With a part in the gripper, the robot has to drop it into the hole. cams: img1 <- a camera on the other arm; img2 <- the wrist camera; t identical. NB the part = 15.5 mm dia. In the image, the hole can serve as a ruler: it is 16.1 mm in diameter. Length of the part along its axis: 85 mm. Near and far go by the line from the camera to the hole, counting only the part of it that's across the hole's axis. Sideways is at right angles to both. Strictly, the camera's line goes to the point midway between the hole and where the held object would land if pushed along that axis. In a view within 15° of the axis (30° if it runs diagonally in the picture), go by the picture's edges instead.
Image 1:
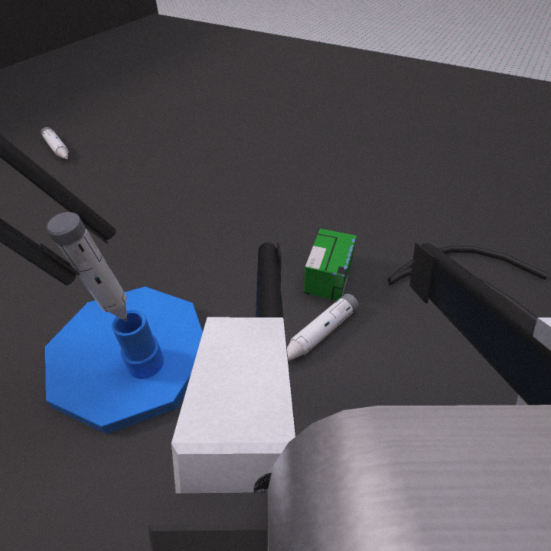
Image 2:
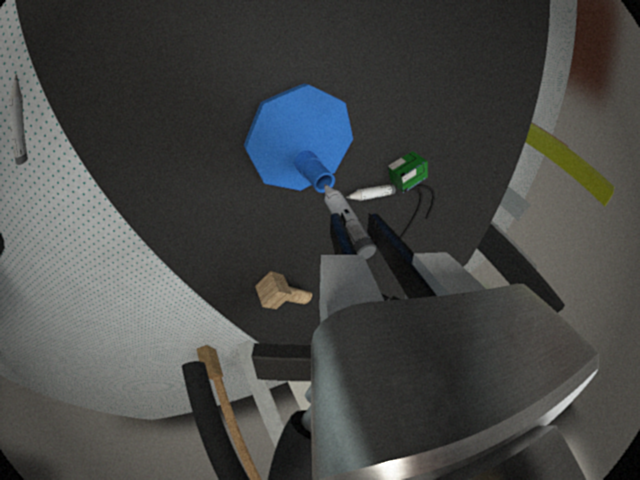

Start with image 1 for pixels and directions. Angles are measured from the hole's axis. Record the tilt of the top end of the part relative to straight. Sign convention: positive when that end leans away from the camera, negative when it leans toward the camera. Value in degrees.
-2°
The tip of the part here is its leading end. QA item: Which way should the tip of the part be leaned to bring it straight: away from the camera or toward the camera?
The tip should be leaned 2° toward the camera.
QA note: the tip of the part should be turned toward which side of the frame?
Left
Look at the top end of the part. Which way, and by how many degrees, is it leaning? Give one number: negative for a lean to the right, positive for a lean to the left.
+6°
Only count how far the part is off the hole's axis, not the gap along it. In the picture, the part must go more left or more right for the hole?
More right
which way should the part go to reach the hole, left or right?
right
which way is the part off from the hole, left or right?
left
